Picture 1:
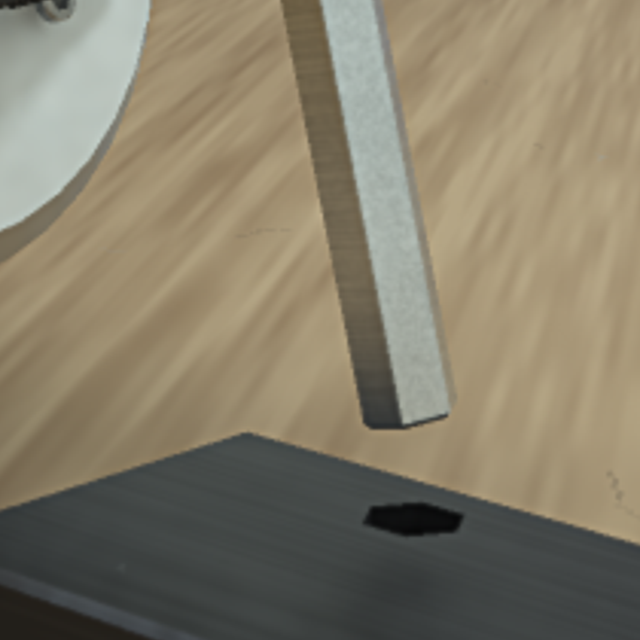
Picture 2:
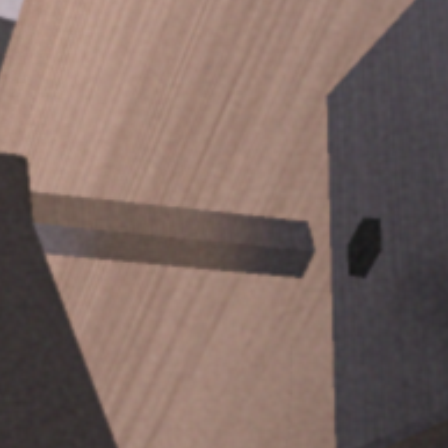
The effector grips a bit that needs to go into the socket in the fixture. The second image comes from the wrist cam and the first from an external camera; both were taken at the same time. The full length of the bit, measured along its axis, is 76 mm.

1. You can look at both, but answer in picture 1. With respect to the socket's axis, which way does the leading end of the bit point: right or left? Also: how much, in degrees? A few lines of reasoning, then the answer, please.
Leading end at (412, 418)
30 mm back along its center line: (350, 100)
If it were straight, that would be at (425, 98)
The difference has a component of 74.7 px left
At about 11.09 px/mm, that's 74.7 / 11.09 = 6.7 mm
Its back end leans asin(6.7 / 30) = 13° that way, so its leading end points right
Answer: right, 13°

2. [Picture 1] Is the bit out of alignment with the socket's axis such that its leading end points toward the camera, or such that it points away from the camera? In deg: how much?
toward, 4°

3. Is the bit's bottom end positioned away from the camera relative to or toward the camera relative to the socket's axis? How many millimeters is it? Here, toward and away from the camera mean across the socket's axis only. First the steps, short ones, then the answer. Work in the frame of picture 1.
Picture 1: leading end at (412, 418), socket at (413, 519)
Picture 2: leading end at (298, 248), socket at (364, 247)
Let g be the gap along the axis, d the offset away from picture 1's camera, and s the offset to the right in picture 1
s ≈ -0.5 mm
In picture 1 it looks 9.3 mm out along the axis: 0.94 g + 0.33 d = 9.3
In picture 2 it looks 2.7 mm across the axis (down is positive): 0.95 d - 0.31 s = 2.7
Solving: g = 9.0 mm, d = 2.7 mm
Answer: away, 2.7 mm
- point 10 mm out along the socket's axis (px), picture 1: (418, 415)
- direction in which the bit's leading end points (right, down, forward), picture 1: [0.18, 0.97, 0.18]
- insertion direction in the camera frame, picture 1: [-0.04, 0.97, 0.25]
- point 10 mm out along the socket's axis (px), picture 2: (297, 229)
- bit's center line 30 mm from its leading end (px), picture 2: (104, 229)
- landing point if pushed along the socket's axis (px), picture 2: (357, 264)
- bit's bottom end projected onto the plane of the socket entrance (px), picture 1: (408, 509)
